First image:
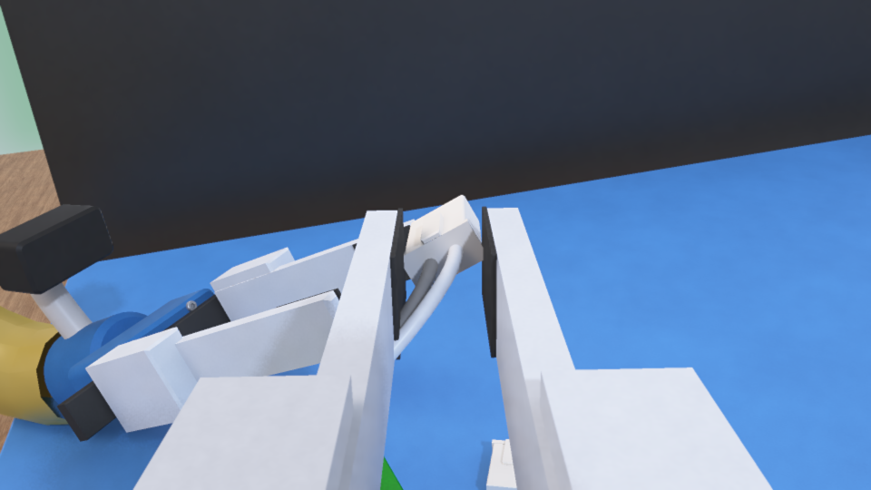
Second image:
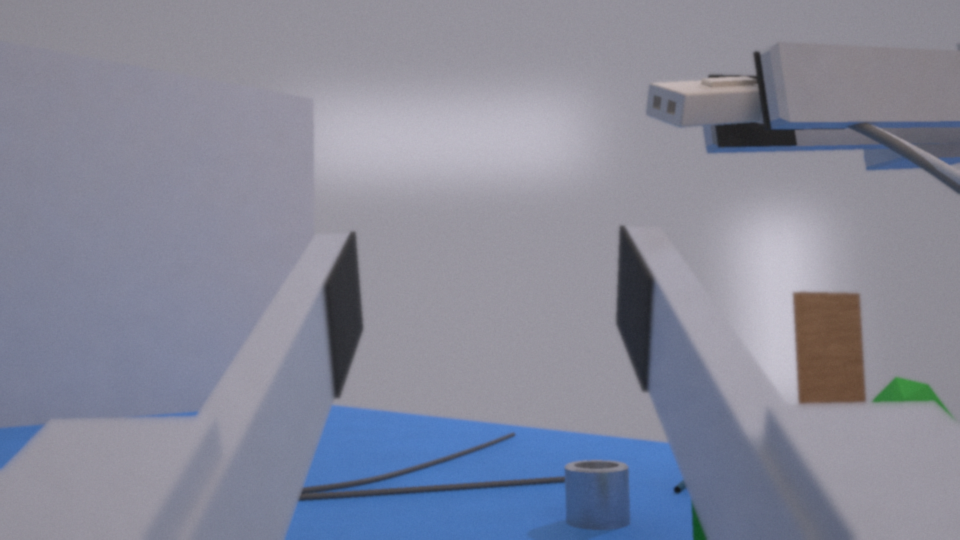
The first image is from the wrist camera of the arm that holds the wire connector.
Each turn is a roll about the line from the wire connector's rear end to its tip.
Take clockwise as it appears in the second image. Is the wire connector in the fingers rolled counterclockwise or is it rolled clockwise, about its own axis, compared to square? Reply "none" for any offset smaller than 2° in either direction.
Clockwise
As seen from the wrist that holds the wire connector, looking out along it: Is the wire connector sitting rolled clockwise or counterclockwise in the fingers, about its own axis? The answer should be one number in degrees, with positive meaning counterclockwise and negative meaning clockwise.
29
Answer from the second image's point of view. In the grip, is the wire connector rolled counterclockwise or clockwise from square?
Clockwise
